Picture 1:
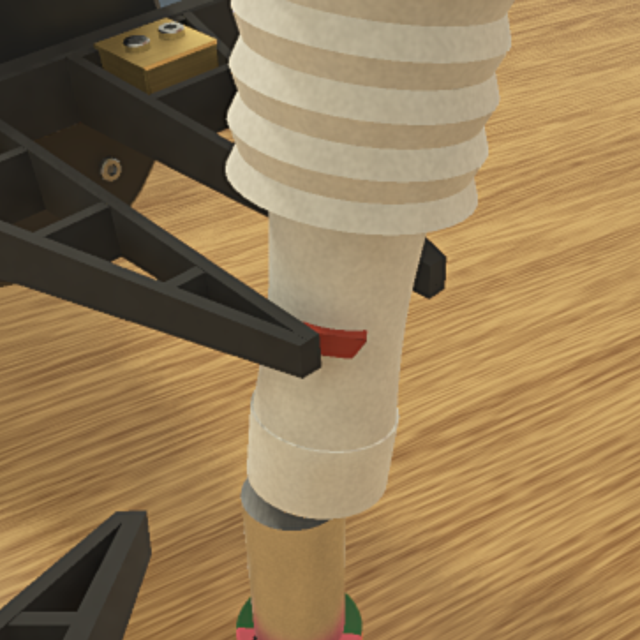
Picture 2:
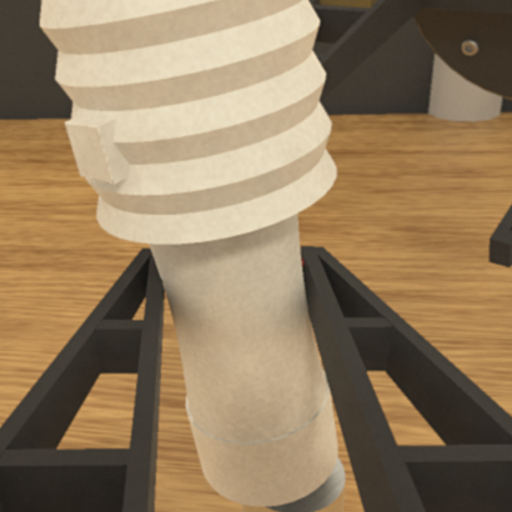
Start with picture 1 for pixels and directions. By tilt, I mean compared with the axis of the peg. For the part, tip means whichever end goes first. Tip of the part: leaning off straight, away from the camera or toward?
Toward
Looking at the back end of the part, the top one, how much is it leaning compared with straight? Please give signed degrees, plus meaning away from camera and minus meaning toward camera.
+5°
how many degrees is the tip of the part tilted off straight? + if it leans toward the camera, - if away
+5°
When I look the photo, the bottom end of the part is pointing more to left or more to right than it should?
left
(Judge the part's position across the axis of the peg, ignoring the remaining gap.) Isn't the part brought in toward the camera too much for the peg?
No
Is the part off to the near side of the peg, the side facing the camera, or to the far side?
far
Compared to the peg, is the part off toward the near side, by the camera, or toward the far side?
Toward the far side, 1 mm.
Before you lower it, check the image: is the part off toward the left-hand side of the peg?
No
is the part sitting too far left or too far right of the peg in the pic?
too far right
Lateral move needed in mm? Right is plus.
-4 mm
